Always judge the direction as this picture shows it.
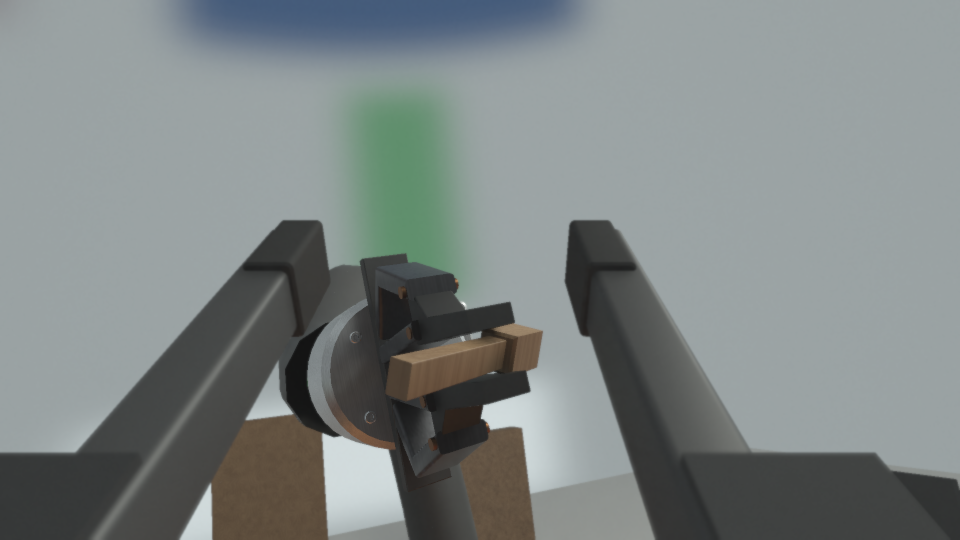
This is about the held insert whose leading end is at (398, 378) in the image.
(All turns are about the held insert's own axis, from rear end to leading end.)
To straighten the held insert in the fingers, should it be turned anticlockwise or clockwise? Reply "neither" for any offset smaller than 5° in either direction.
Anticlockwise

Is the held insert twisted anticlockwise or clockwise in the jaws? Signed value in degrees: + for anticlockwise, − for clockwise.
-24.3
